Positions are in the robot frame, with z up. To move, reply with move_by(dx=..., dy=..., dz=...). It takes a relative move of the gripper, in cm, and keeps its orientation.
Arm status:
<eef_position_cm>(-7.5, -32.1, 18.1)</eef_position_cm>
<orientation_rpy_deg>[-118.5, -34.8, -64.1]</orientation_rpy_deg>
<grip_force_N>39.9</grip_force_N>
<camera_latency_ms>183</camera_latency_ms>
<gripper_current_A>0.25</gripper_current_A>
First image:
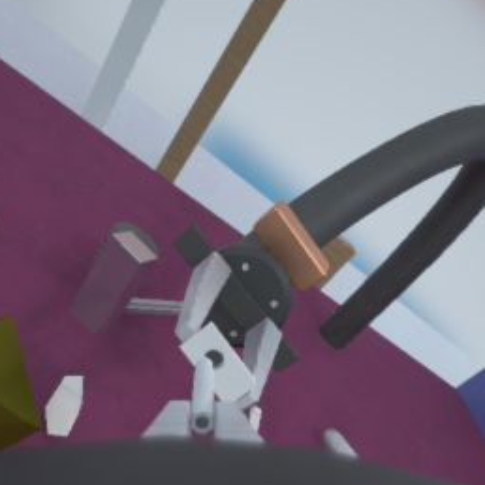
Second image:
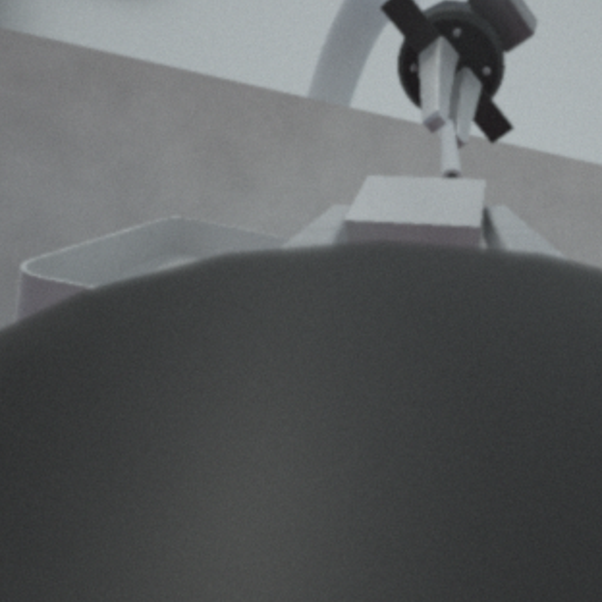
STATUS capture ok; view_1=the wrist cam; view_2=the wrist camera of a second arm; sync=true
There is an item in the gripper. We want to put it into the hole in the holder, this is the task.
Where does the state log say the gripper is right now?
(-7.5, -32.1, 18.1)

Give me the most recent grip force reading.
39.9 N
